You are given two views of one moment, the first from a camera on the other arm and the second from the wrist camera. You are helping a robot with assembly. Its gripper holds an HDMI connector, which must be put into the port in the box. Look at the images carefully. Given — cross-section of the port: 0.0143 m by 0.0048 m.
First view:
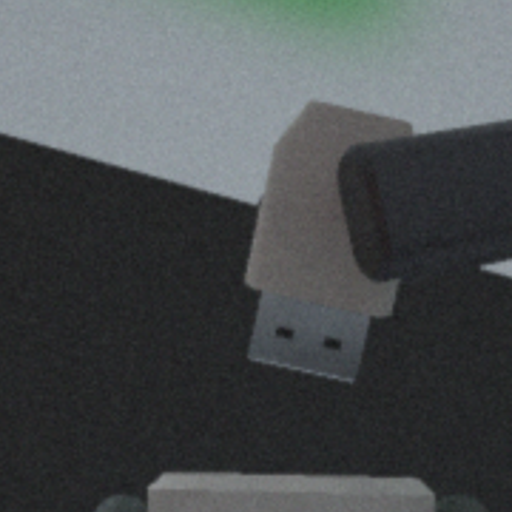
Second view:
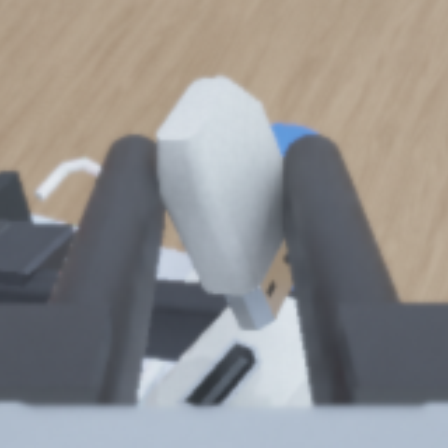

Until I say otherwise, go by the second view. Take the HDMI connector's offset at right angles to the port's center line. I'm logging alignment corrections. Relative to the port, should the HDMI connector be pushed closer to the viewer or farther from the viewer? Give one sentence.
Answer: It should be pushed closer to the viewer.

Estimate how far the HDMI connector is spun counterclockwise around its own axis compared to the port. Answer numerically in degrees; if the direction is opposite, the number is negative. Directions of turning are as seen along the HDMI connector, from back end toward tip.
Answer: 6

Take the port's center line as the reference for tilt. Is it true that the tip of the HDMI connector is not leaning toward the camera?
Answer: Yes

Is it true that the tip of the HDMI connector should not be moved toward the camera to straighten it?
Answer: No

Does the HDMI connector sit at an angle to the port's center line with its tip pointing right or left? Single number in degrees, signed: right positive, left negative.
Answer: 20

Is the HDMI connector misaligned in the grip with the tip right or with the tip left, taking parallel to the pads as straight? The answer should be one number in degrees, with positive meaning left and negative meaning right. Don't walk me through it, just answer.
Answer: -19
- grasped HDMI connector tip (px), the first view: [301, 367]
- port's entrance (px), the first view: [331, 477]
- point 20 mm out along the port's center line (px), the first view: [334, 316]
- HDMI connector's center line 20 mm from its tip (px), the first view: [336, 213]
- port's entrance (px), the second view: [224, 377]
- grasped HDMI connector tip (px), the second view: [274, 294]
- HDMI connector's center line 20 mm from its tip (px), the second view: [226, 184]
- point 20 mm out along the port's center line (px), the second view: [226, 265]
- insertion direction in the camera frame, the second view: [0.00, 0.88, 0.47]
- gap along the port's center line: 14.2 mm
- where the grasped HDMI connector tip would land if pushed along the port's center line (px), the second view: [271, 372]
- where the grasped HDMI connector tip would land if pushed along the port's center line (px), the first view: [298, 477]
